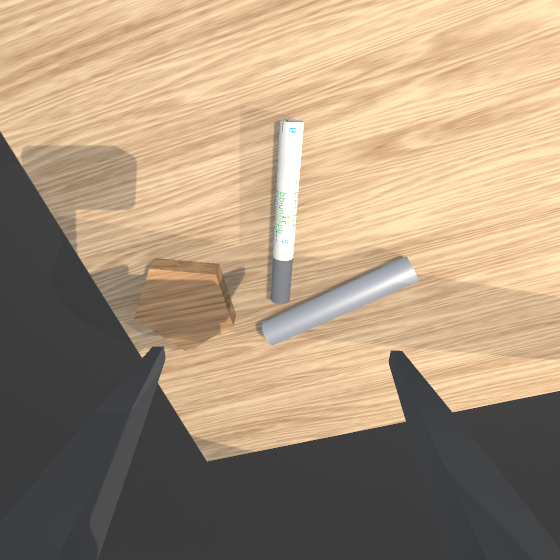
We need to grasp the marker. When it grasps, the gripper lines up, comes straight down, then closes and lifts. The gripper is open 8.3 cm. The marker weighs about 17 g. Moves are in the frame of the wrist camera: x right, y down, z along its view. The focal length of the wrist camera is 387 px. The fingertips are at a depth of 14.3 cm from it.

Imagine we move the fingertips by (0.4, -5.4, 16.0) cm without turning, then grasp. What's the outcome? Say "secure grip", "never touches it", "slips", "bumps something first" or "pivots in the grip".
secure grip

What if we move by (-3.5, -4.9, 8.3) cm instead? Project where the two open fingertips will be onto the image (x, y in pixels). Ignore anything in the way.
(148, 242) and (290, 244)

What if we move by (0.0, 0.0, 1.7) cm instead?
(176, 344) and (378, 347)

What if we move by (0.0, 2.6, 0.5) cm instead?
(168, 417) and (386, 421)

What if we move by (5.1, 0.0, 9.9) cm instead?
(294, 322) and (427, 324)

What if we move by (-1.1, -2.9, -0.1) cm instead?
(135, 273) and (361, 277)

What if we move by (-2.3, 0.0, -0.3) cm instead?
(98, 353) and (328, 357)

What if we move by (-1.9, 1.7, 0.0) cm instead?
(114, 399) and (339, 402)
